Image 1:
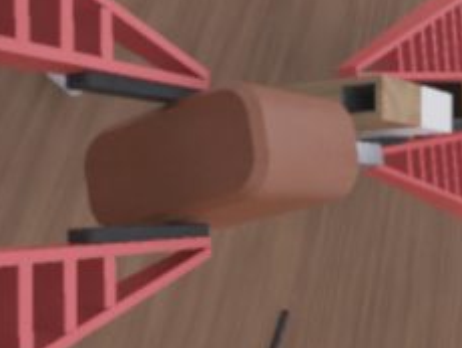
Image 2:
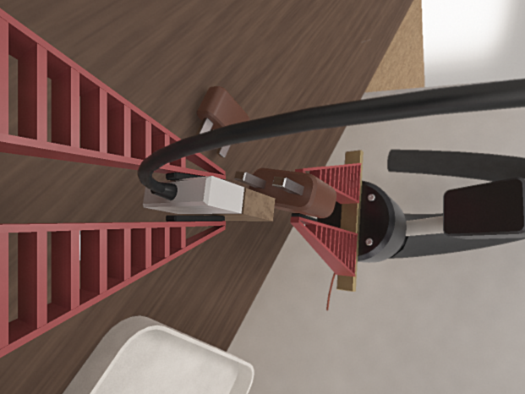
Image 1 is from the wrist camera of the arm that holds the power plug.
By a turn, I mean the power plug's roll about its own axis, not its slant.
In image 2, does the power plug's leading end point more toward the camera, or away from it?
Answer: Toward

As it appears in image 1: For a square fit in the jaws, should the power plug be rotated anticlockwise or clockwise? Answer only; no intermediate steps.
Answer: Clockwise

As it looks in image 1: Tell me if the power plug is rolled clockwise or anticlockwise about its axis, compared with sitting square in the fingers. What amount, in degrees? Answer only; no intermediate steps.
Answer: 10 degrees anticlockwise

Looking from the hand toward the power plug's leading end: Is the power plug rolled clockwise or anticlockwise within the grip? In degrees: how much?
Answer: 10 degrees anticlockwise
